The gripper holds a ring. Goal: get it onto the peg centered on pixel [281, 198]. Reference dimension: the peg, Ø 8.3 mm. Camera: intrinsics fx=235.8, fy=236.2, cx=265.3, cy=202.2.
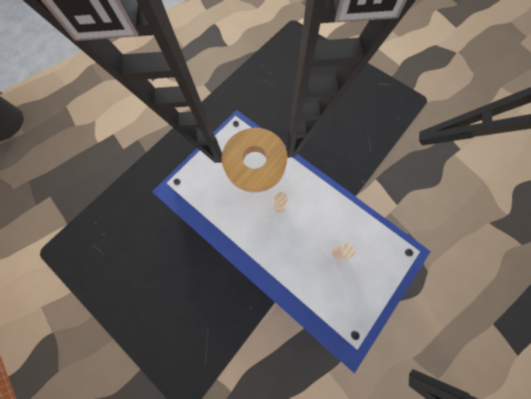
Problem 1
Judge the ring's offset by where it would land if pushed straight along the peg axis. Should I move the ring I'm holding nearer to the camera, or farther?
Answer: I should move it nearer.

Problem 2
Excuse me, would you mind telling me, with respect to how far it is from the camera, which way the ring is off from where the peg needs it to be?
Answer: Too far from the camera

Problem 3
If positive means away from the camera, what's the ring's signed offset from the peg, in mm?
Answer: +19.6 mm

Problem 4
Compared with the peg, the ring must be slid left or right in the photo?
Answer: Right
